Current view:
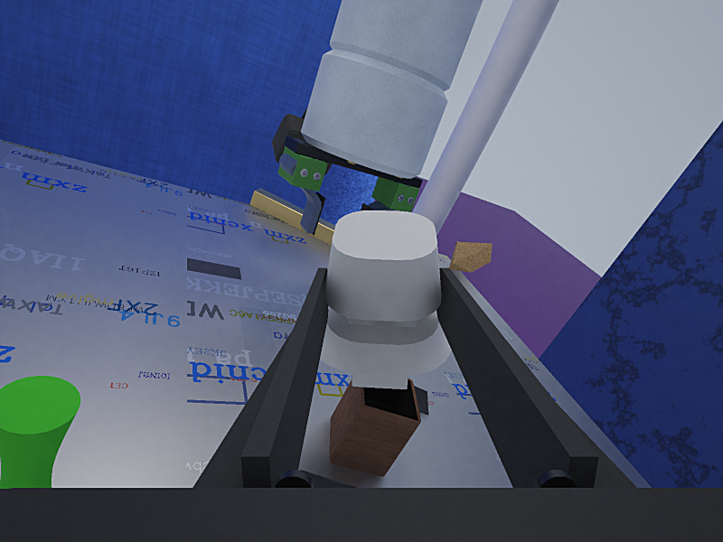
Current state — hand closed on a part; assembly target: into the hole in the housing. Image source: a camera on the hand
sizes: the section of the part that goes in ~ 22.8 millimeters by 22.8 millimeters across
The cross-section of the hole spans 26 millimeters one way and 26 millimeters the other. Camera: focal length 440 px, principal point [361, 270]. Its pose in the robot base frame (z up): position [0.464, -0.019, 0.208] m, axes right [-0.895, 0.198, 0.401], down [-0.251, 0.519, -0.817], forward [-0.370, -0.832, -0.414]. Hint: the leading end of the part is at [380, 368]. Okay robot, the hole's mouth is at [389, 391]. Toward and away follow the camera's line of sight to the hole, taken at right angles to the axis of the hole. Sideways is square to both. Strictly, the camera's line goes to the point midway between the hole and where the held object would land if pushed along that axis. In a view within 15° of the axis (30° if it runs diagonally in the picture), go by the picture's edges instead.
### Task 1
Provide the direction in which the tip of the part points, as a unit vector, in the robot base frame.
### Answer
[-0.41, -0.02, -0.91]

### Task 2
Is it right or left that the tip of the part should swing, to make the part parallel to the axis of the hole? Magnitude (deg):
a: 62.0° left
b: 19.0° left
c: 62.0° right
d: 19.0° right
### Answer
b

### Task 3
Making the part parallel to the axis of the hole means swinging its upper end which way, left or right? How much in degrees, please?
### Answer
Right, 19.0°

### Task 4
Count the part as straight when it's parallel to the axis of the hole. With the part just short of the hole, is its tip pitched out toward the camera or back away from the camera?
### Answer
Back away from the camera

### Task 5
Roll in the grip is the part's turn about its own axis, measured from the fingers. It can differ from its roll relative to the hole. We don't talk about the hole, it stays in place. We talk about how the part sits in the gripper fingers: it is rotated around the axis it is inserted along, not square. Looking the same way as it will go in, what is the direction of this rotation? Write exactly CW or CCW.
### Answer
CW

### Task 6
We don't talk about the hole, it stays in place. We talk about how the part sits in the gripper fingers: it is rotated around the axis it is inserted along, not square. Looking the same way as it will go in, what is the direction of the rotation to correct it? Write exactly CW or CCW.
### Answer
CCW

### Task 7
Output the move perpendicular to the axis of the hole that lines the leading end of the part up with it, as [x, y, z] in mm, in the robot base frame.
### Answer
[-11.3, -1.3, 0.0]

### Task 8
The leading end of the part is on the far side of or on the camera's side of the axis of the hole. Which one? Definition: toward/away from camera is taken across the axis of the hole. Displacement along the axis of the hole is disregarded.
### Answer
Camera's side

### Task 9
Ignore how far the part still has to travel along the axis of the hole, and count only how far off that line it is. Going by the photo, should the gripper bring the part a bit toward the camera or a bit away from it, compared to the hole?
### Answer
A bit away from the camera, 7.5 mm.

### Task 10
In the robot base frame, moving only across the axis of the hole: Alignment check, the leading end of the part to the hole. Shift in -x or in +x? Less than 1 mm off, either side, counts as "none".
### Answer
-x

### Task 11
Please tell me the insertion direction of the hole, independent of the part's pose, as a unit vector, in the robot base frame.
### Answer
[0.00, 0.00, -1.00]

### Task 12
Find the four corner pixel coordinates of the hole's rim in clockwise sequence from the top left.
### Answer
[362, 365], [410, 380], [418, 420], [364, 405]

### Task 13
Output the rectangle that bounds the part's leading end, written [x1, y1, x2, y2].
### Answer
[353, 350, 405, 389]

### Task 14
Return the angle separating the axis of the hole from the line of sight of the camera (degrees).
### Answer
53.8°

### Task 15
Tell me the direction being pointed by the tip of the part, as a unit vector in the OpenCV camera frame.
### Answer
[0.00, 0.83, 0.55]

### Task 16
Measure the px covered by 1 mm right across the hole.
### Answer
2.2

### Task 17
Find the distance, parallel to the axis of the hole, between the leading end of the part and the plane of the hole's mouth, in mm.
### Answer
13.3 mm

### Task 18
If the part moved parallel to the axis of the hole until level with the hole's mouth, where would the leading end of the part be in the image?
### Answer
[367, 390]

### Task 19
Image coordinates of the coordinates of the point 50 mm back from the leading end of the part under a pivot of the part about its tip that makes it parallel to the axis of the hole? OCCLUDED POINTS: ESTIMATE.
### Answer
[433, 276]
